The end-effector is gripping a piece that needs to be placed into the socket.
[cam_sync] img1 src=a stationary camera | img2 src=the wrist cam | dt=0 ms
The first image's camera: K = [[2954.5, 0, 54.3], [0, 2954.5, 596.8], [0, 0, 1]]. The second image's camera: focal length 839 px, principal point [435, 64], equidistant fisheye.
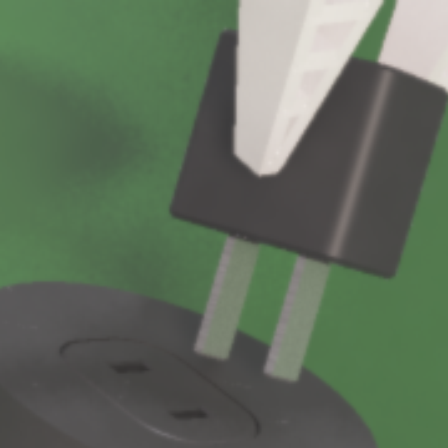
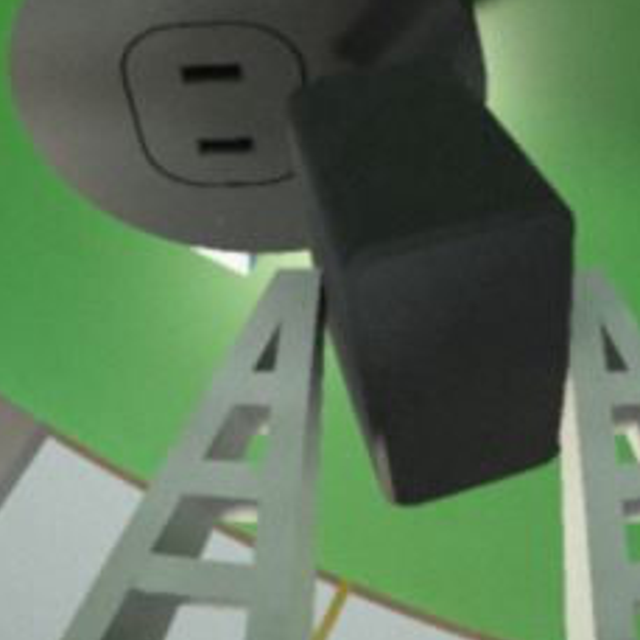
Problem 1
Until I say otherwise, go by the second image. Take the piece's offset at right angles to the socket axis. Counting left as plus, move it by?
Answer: 16 mm
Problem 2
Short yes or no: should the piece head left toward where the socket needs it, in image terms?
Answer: Yes
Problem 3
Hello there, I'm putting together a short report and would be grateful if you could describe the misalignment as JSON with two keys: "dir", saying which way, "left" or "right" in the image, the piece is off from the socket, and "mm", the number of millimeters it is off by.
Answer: {"dir": "right", "mm": 16}
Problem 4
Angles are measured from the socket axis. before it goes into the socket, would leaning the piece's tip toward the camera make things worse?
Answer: no
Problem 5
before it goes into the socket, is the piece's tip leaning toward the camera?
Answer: no
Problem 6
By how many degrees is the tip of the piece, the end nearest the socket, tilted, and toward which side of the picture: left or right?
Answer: 10.0° to the left
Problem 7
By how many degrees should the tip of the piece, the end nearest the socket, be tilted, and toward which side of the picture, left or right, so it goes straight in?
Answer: 10.0° to the right
